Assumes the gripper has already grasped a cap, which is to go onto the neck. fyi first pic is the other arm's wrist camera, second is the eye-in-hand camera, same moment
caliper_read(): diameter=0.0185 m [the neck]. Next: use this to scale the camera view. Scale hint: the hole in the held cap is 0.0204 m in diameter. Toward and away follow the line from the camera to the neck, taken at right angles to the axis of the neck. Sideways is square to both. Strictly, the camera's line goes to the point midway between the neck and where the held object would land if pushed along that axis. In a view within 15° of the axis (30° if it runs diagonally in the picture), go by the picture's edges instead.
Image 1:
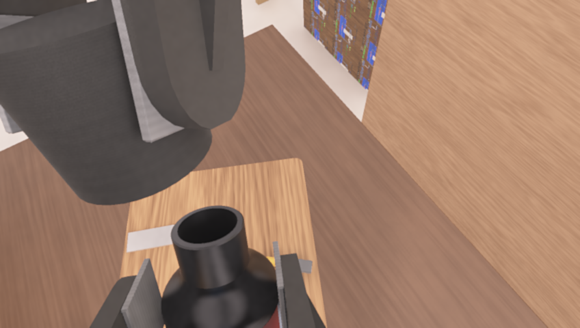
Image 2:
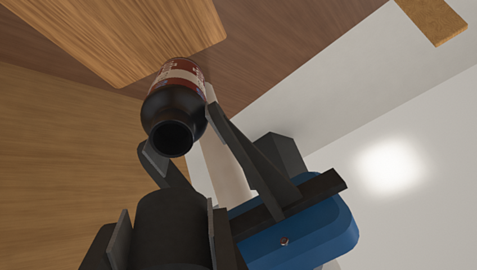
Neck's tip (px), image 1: (207, 224)
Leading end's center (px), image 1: (146, 155)
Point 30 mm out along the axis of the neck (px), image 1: (183, 110)
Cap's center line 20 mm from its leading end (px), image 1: (84, 48)
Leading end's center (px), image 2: (174, 207)
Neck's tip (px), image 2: (171, 139)
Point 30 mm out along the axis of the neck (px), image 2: (164, 184)
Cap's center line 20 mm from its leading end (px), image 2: (171, 266)
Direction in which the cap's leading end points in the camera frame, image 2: [-0.14, -0.67, 0.73]
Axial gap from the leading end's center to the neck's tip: 25.6 mm
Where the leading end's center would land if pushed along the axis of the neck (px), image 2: (178, 167)
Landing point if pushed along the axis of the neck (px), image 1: (176, 262)

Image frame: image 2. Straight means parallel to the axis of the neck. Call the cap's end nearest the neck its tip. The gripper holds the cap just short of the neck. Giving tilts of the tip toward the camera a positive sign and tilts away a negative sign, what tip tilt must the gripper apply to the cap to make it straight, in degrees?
-15°

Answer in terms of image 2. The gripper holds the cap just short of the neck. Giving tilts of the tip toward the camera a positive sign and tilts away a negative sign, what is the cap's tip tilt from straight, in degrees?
+15°

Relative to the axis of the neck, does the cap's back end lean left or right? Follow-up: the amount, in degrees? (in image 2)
Right, 3°

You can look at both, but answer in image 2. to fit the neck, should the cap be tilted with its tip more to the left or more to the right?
right

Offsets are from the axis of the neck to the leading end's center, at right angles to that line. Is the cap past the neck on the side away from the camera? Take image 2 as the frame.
Yes

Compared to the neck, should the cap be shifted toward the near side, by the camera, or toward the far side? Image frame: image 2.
Toward the near side, 13.3 mm.

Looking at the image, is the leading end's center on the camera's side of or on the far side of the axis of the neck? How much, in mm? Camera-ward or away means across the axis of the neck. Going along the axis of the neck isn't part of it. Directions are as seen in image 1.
Camera's side, 10.8 mm

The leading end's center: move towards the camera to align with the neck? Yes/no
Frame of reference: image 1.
No

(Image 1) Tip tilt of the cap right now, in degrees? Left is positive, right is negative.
-11°
